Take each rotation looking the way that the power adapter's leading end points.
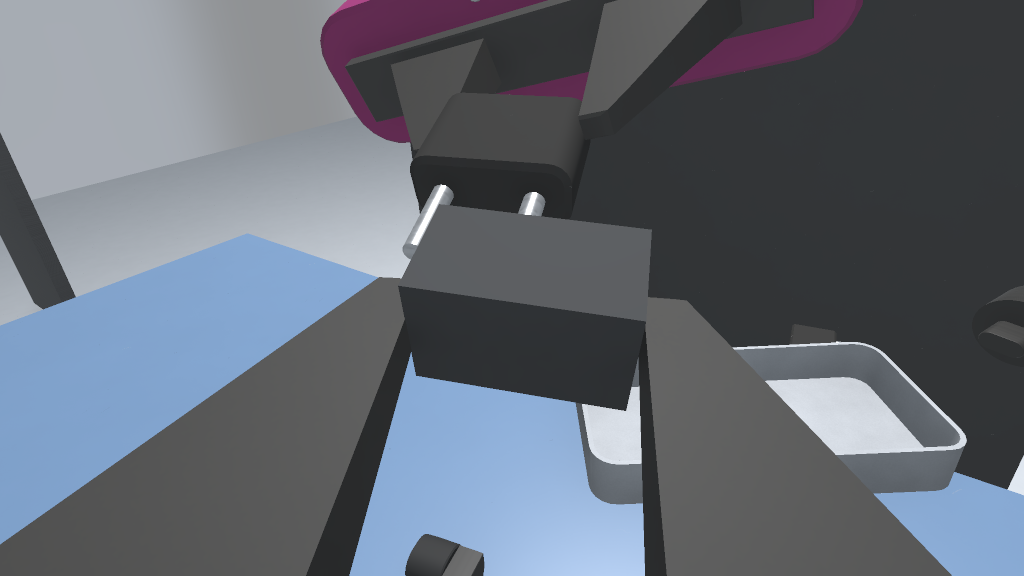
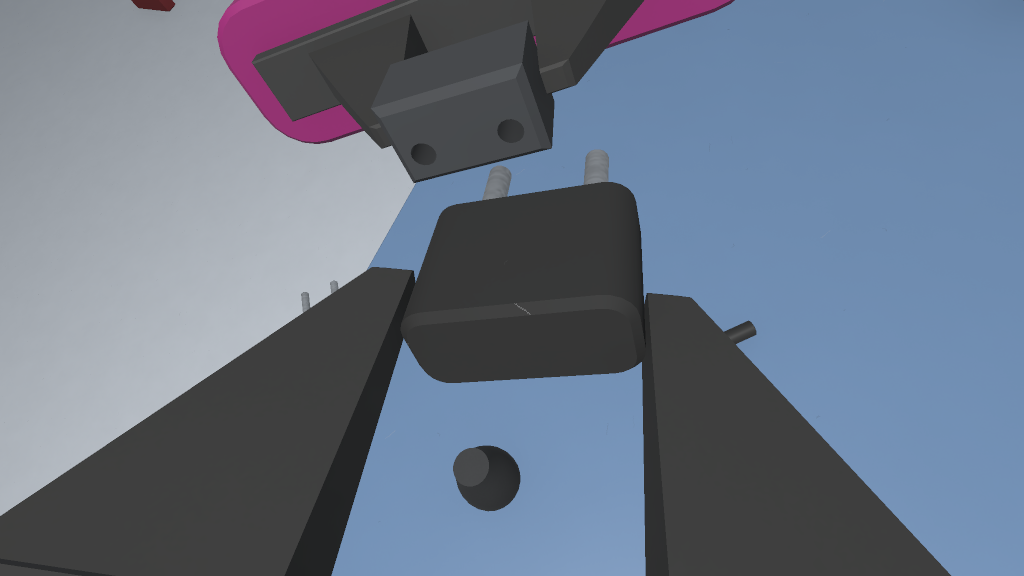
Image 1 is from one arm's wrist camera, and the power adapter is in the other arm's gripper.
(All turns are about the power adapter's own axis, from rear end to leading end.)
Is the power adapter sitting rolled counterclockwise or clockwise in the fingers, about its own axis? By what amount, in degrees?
16° counterclockwise
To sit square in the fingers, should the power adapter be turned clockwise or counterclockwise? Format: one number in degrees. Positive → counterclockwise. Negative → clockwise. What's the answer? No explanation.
-16
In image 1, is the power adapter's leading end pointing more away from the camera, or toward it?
Toward
